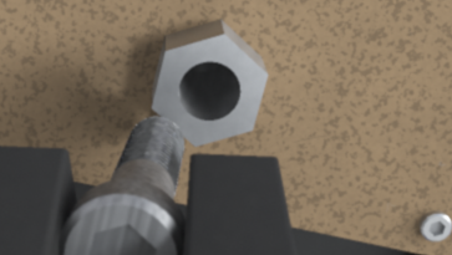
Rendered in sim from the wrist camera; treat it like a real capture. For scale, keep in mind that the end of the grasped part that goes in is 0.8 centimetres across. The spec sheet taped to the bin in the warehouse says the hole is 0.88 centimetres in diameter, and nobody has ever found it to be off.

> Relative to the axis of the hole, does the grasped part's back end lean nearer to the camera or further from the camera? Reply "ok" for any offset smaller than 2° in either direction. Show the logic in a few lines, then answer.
Tip at (156, 142)
30 mm back along its center line: (133, 217)
If it were straight, that would be at (154, 241)
The difference has a component of 23.8 px nearer to the camera
At about 8.46 px/mm, that's 23.8 / 8.46 = 2.8 mm
Its back end leans asin(2.8 / 30) = 5° that way, so its tip points further from the camera
Final answer: nearer

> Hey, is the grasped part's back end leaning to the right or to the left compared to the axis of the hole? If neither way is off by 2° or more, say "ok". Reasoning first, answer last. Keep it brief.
Tip at (156, 142)
30 mm back along its center line: (133, 217)
If it were straight, that would be at (154, 241)
The difference has a component of 19.3 px to the left
At about 9.31 px/mm, that's 19.3 / 9.31 = 2.1 mm
Its back end leans asin(2.1 / 30) = 4° that way, so its tip points to the right
Final answer: left

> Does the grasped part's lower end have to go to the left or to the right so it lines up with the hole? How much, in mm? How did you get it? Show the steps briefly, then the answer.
Tip at (156, 142), hole at (209, 91)
Gap along the axis ≈ 3.2 mm
Pushed straight in, it lands at (156, 134)
Its miss has a component of 55.4 px to the left
Scale that way ≈ 7.03 px/mm
Offset = 55.4 / 7.03 = 7.9 mm
Final answer: right, 7.9 mm

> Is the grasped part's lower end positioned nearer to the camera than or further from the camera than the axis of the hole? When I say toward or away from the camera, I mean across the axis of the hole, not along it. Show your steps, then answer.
Tip at (156, 142), hole at (209, 91)
Gap along the axis ≈ 3.2 mm
Pushed straight in, it lands at (156, 134)
Its miss has a component of 40.1 px further from the camera
Scale that way ≈ 6.65 px/mm
Offset = 40.1 / 6.65 = 6.0 mm
Final answer: further

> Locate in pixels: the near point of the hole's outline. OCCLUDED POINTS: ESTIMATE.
(208, 61)

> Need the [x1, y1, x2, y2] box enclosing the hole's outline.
[178, 61, 240, 120]

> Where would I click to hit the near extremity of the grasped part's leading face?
(155, 116)

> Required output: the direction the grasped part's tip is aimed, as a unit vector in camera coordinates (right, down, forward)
[0.04, -0.20, 0.98]

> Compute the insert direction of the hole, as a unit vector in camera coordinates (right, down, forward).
[-0.03, -0.28, 0.96]

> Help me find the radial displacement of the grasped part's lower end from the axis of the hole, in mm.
9.9 mm
